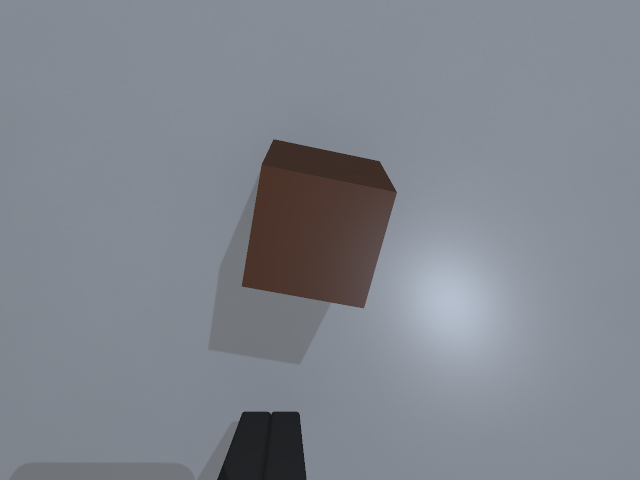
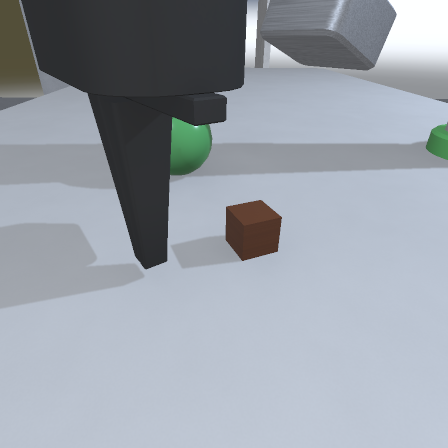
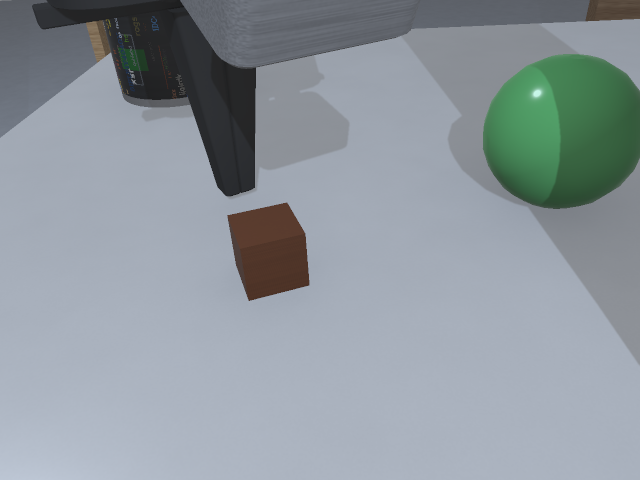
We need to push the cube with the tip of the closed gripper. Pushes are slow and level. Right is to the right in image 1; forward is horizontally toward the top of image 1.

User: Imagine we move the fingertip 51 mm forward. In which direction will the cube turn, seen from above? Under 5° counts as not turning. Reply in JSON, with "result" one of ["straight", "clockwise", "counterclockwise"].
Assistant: {"result": "clockwise"}

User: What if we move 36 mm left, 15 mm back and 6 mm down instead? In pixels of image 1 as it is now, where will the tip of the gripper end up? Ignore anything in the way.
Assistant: (137, 454)
